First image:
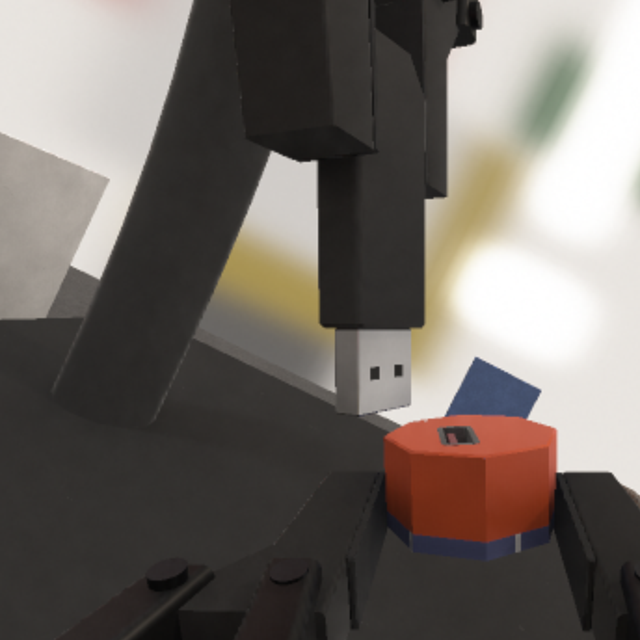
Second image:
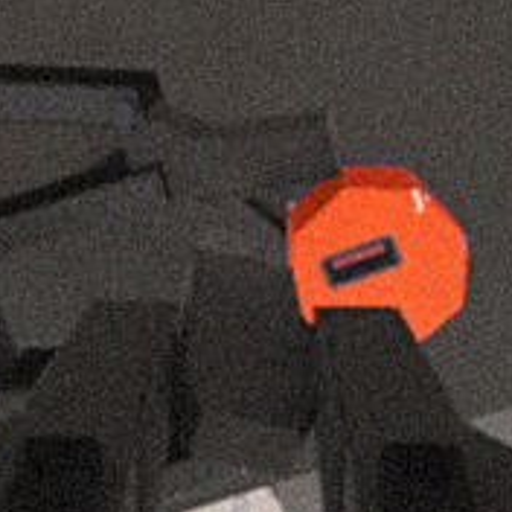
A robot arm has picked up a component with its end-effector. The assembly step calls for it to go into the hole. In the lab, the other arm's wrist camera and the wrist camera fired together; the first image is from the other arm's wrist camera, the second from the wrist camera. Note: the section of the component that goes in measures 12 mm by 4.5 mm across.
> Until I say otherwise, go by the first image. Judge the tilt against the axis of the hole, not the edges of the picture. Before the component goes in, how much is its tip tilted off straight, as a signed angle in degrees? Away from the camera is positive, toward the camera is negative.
-2°
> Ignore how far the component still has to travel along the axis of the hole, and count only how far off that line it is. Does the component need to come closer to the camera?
No.
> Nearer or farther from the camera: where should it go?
farther
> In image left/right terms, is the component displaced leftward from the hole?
Yes
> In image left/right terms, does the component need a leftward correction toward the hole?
No
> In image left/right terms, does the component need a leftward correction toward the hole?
No
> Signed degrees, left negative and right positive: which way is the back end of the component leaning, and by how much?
+2°
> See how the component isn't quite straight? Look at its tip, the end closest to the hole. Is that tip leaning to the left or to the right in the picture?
Left
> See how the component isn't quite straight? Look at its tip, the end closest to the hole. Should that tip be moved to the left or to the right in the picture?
Right
